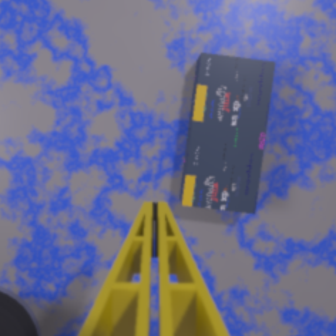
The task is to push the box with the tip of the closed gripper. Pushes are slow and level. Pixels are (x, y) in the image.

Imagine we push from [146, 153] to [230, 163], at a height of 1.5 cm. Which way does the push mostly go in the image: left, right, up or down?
right

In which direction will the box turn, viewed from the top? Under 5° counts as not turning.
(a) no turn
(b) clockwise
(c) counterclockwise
c
